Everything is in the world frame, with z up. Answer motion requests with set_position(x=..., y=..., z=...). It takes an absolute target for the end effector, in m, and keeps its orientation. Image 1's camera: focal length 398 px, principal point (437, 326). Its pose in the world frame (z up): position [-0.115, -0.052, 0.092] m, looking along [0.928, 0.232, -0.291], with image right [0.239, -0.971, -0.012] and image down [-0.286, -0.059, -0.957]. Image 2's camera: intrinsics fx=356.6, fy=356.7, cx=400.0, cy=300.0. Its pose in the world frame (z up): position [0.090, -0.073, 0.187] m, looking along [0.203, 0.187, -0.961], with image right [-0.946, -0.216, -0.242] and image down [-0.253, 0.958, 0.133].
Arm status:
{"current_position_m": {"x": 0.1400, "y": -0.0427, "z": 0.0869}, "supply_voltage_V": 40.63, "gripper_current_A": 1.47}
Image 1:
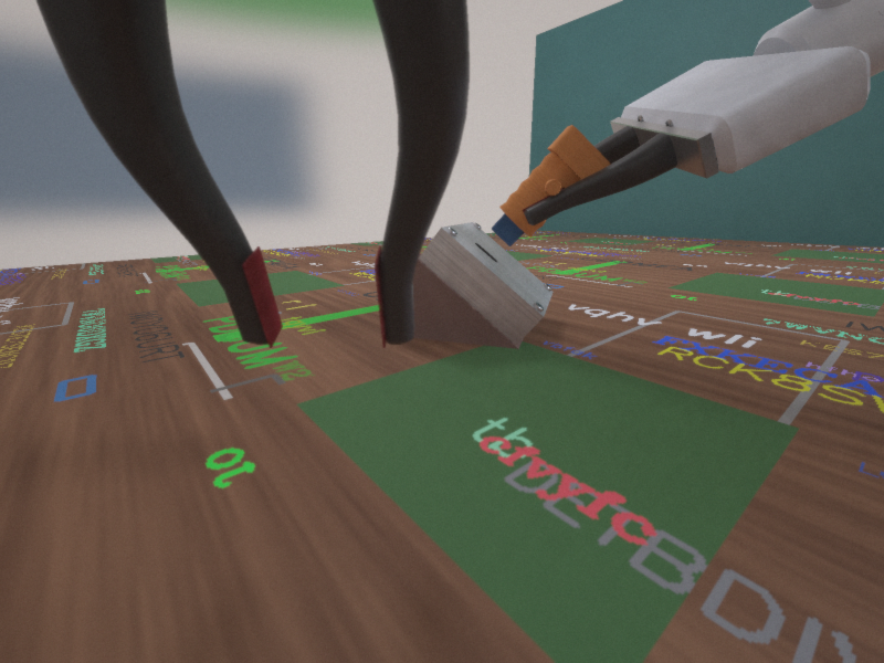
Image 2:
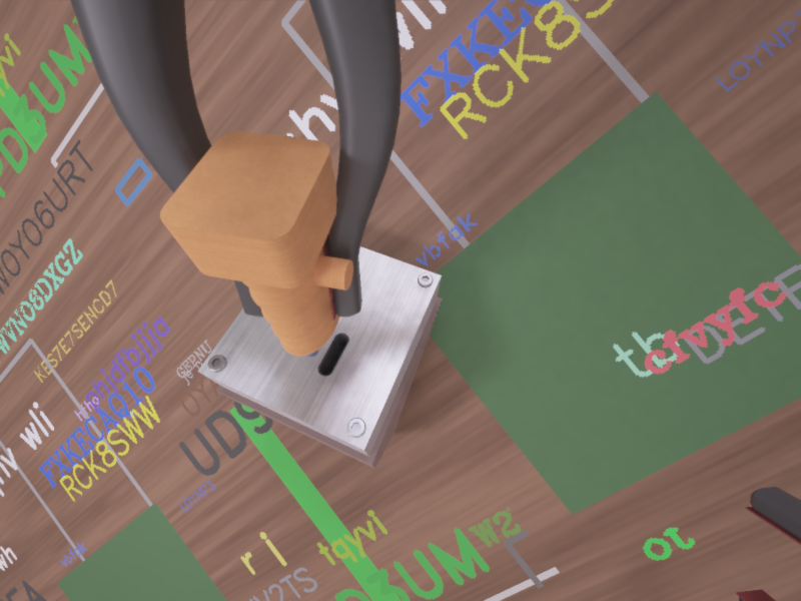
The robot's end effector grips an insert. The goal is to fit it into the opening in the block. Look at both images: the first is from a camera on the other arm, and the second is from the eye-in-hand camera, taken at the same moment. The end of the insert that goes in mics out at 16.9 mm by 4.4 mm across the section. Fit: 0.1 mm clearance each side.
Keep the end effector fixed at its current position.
set_position(x=0.1400, y=-0.0427, z=0.0869)
